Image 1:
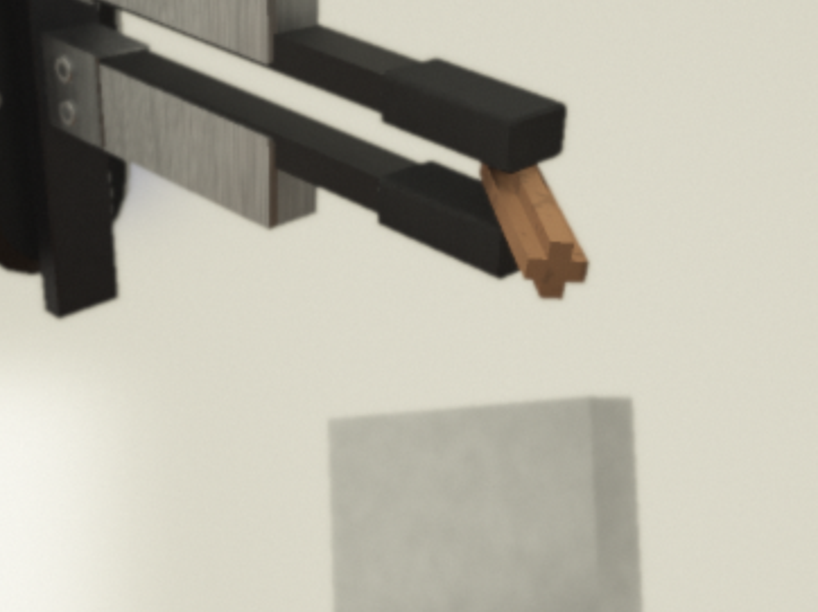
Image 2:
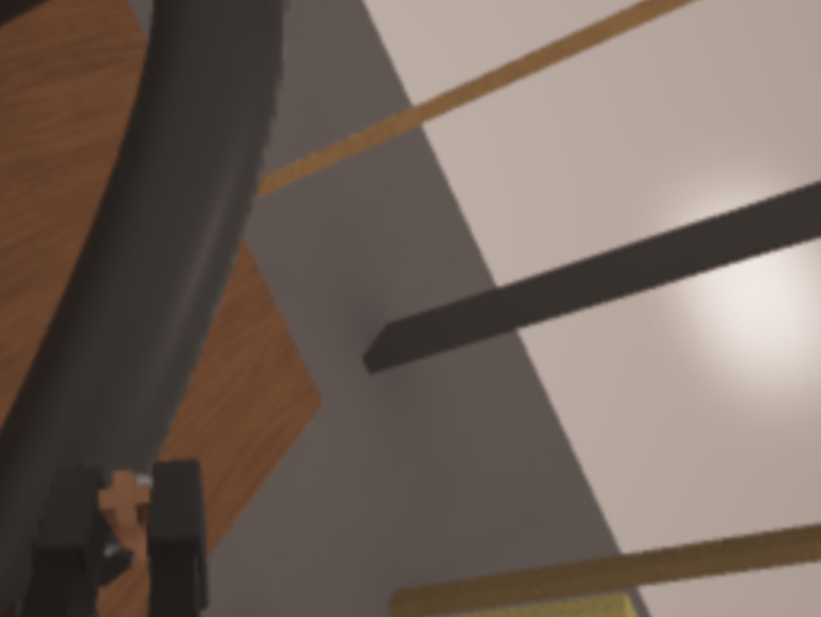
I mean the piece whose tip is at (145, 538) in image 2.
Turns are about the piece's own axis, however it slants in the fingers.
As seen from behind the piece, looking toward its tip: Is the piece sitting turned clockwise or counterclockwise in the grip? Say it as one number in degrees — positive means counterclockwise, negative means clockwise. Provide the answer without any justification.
5
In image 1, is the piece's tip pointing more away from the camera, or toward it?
toward
